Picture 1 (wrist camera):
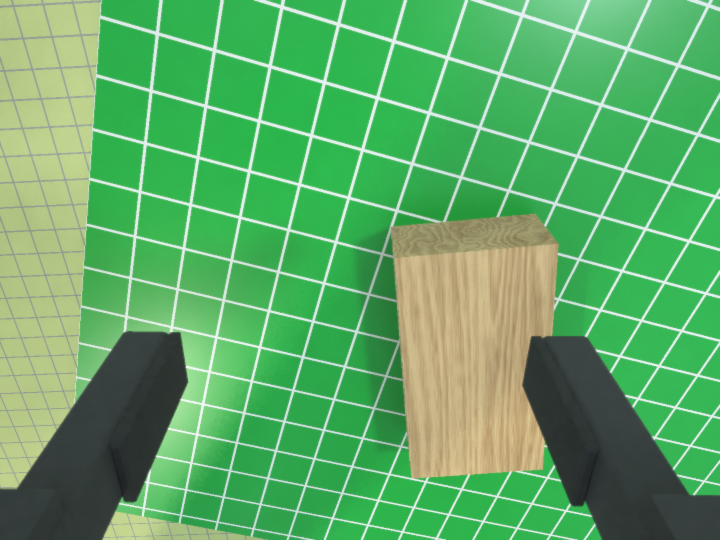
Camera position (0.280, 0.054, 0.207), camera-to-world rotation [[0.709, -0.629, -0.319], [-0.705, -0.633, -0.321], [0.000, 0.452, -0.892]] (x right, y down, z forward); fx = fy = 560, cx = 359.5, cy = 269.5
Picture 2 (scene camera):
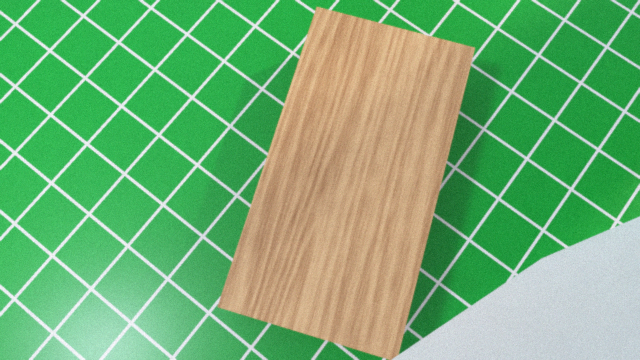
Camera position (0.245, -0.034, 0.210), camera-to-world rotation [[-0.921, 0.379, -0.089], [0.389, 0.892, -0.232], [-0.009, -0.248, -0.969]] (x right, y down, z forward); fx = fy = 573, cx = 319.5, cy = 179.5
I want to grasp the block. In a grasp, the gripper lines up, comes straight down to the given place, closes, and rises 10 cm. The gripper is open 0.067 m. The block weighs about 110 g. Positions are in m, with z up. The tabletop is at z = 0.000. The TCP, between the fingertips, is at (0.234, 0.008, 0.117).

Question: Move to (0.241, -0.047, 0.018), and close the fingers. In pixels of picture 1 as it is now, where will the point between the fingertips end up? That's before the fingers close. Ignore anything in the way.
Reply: (473, 277)

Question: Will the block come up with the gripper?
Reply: Yes

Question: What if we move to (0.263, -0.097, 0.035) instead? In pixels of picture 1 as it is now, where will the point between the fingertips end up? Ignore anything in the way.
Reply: (613, 345)

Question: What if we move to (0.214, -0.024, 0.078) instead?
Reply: (388, 382)

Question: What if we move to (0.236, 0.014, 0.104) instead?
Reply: (342, 299)

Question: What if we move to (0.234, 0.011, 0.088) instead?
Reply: (348, 281)
